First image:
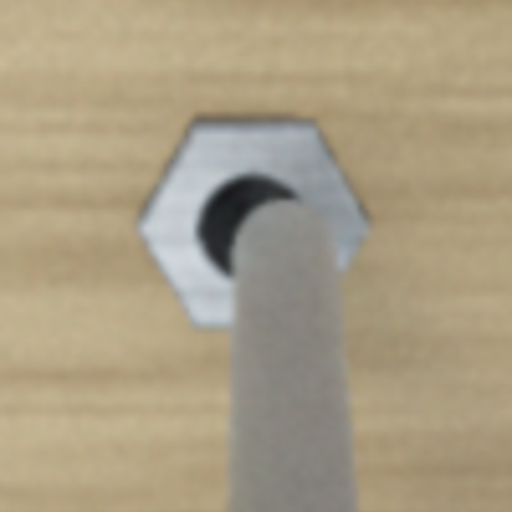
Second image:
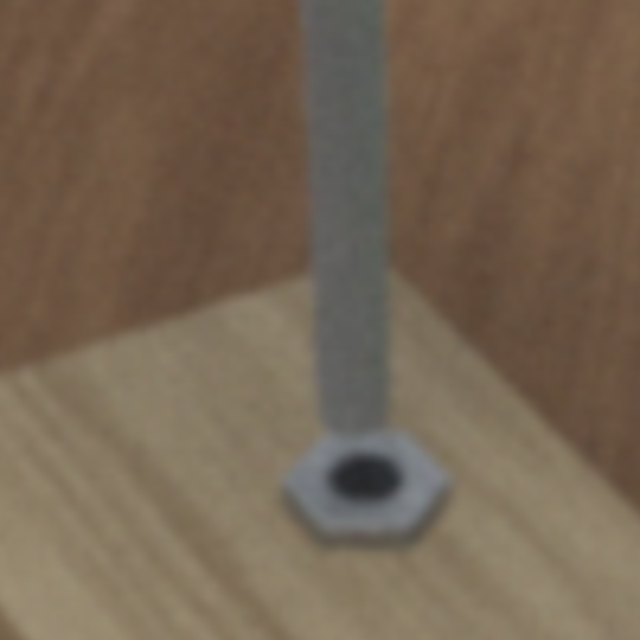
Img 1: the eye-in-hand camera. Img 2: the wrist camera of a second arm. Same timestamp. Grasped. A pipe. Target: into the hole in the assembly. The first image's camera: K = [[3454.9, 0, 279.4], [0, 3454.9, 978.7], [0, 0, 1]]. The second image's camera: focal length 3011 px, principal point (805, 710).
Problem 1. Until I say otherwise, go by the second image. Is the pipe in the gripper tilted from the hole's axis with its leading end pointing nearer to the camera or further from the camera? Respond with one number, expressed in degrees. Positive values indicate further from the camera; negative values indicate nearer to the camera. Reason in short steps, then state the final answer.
If it were straight, the pipe would be seen about 52° from end-on
It's seen about 52° from end-on
Its tail end leans 52 - 52 = 0°
=> 0

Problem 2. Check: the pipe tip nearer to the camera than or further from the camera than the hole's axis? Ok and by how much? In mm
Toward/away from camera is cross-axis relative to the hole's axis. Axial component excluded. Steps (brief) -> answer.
The second image: leading end at (353, 414), hole at (366, 476)
The first image: leading end at (285, 251), hole at (253, 230)
Let g be the gap along the axis, d the offset away from the second image's camera, and s the offset to the right in the second image
s ≈ -1.0 mm
In the second image it looks 5.5 mm out along the axis: 0.77 g + 0.63 d = 5.5
In the first image it looks 2.1 mm across the axis (right is positive): 0.88 d - 0.48 s = 2.1
Solving: g = 5.6 mm, d = 1.8 mm
=> 1.8 mm further

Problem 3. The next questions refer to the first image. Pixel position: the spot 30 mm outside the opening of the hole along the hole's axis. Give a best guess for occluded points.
(252, 355)

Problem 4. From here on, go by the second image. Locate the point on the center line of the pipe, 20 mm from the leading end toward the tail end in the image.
(348, 227)

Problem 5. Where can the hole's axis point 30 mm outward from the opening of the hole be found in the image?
(360, 196)

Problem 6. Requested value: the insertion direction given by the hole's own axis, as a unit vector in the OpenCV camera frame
[-0.08, 0.72, 0.69]

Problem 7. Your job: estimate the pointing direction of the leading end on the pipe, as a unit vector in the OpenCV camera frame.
[-0.08, 0.72, 0.69]

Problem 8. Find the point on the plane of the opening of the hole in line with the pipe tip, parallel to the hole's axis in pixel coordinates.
(354, 463)

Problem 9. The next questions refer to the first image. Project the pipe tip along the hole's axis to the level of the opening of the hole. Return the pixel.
(285, 231)
